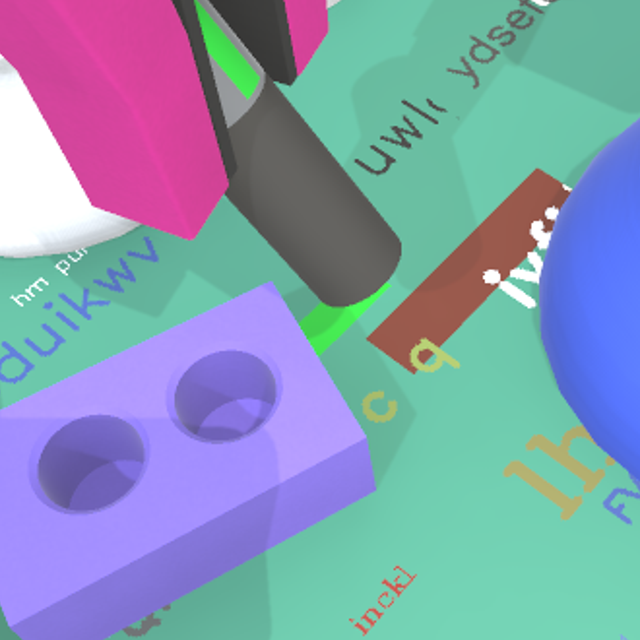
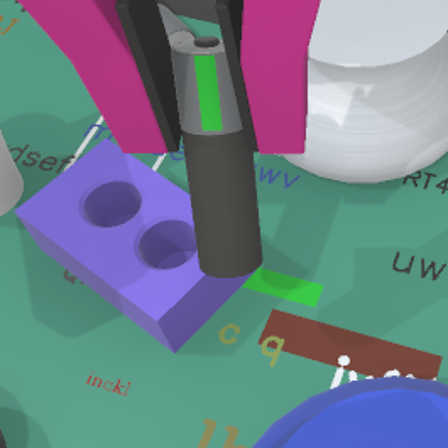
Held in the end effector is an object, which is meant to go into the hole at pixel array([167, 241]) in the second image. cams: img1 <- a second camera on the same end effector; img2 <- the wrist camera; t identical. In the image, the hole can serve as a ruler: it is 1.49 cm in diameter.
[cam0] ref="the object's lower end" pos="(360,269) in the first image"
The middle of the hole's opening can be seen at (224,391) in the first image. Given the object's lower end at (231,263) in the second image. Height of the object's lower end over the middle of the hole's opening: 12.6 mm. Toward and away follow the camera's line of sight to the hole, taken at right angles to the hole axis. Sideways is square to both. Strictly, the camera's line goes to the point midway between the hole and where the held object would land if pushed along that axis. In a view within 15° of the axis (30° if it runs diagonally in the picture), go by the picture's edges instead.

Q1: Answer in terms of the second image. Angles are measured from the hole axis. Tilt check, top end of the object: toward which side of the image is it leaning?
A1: Right

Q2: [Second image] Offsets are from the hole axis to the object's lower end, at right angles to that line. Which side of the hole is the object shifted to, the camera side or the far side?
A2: The camera side, 20.7 mm.

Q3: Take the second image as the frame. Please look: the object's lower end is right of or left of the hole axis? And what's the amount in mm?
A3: right, 12.1 mm

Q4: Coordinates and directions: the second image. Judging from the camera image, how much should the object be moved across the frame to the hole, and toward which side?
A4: 12.1 mm toward the left

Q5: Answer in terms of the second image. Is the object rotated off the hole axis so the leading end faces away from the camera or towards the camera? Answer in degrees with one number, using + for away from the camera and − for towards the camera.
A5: -28.1

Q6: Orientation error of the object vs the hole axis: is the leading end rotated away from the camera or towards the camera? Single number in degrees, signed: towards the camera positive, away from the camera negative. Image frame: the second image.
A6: +28.1
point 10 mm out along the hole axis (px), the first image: (211,357)
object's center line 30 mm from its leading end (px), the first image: (234,123)
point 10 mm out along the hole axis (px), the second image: (158,219)
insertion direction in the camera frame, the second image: [-0.01, 0.55, 0.83]
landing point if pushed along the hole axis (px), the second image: (239,290)
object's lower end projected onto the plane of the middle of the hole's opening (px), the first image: (367,315)
